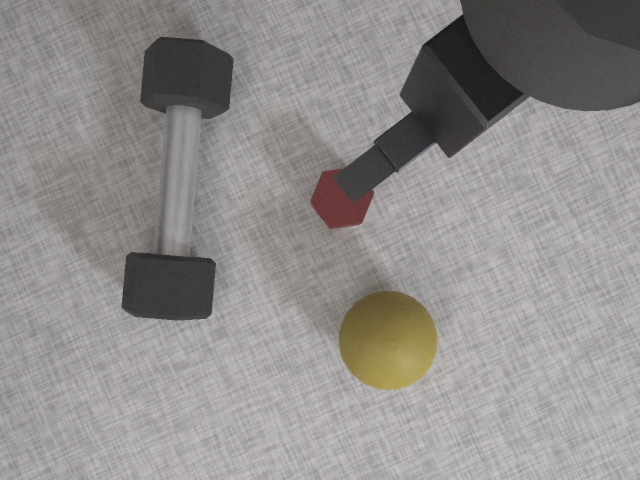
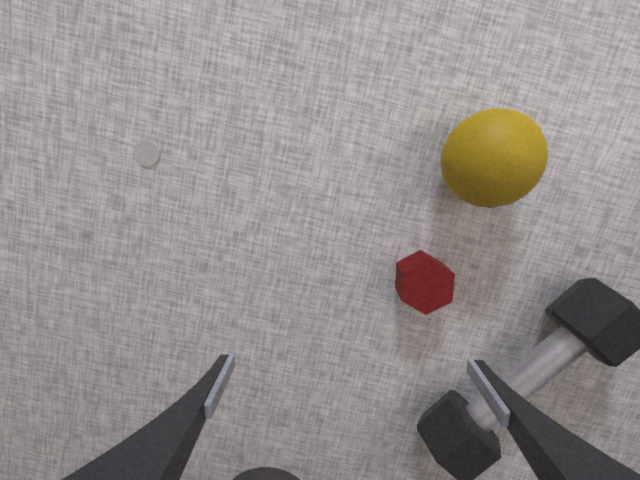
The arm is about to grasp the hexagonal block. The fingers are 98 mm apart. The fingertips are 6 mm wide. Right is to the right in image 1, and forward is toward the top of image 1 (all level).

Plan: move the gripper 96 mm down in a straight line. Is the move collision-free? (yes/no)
yes
